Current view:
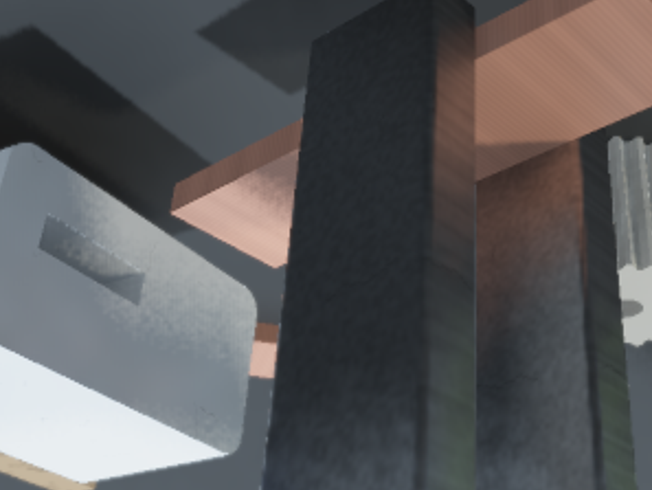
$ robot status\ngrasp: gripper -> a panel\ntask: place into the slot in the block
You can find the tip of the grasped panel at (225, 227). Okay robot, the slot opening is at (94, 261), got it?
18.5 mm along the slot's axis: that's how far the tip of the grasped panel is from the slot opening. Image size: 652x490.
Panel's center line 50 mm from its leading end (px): (574, 63)
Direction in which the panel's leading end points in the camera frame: [-0.79, 0.36, 0.50]
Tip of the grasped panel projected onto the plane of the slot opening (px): (107, 262)
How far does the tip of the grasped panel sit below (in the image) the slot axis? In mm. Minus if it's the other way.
1
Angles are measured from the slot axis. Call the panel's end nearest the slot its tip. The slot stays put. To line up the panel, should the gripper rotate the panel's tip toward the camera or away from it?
Rotate the tip 9° toward the camera.
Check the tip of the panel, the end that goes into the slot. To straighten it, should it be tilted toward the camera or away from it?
Toward the camera
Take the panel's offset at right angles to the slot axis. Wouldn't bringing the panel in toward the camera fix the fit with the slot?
Yes
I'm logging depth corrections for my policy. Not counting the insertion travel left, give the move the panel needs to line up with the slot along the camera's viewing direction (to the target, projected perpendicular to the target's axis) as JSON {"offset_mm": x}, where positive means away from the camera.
{"offset_mm": -2}
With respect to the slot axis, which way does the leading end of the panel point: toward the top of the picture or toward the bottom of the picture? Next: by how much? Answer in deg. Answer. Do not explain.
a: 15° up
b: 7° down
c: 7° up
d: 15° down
b
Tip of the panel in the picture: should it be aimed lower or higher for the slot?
higher
